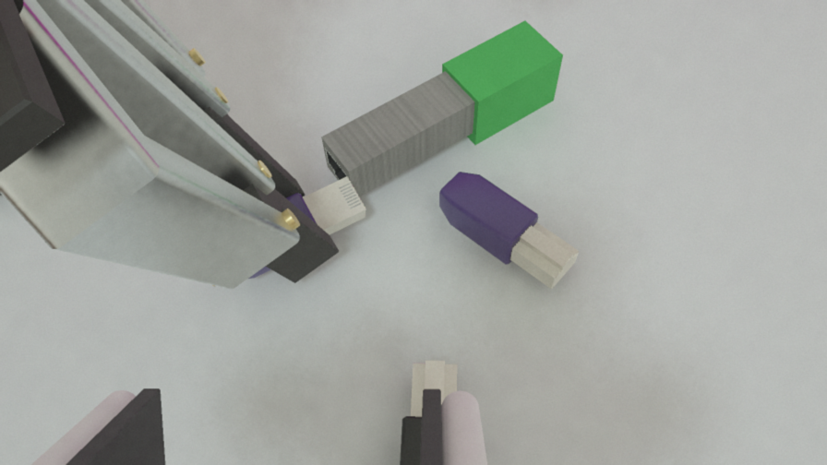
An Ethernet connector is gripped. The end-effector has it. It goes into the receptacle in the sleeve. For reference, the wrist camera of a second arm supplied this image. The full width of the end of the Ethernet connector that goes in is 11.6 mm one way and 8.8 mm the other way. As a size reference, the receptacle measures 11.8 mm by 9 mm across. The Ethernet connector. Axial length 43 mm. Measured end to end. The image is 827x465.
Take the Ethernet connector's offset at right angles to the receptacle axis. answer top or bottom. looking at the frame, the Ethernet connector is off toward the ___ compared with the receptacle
bottom
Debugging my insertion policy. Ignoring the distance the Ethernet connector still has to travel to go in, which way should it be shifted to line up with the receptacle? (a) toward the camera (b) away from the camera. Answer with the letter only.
b
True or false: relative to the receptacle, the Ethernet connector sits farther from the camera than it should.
False
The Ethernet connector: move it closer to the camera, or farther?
Farther
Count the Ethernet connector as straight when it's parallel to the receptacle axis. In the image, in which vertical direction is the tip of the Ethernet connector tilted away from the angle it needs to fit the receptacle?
Down
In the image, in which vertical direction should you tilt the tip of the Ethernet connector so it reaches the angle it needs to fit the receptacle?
Up
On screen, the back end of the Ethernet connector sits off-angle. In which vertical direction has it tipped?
Up
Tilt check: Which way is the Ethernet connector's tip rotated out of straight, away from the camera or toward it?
The tip is rotated 3° toward the camera.
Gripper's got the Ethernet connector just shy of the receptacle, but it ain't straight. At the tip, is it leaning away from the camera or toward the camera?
Toward
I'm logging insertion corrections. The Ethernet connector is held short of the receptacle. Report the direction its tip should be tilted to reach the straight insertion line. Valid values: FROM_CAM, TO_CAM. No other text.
FROM_CAM
